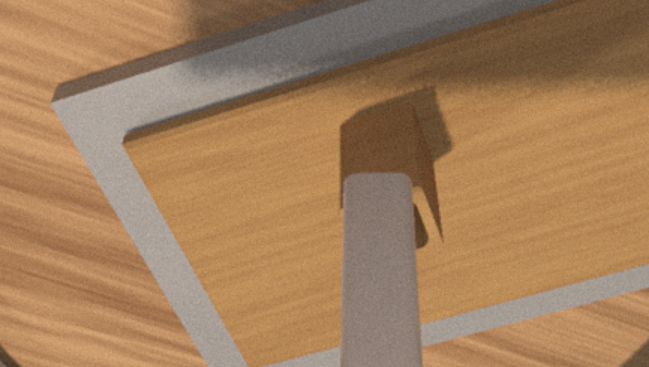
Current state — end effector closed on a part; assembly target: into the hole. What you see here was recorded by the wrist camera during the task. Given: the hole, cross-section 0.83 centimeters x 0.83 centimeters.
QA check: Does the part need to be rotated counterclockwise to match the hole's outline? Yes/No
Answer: Yes
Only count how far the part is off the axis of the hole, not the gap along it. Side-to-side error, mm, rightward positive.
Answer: -2 mm
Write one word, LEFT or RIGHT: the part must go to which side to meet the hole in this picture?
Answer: RIGHT
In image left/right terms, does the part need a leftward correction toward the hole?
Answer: No
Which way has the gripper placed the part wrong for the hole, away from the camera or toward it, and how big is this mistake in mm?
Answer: Toward the camera, 12 mm.
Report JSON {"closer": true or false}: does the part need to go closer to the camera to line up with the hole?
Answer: {"closer": false}
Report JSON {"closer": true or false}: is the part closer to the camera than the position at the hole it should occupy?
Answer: {"closer": true}
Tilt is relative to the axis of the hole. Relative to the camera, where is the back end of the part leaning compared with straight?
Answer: Away from the camera
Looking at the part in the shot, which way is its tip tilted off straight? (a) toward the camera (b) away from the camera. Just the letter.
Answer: a
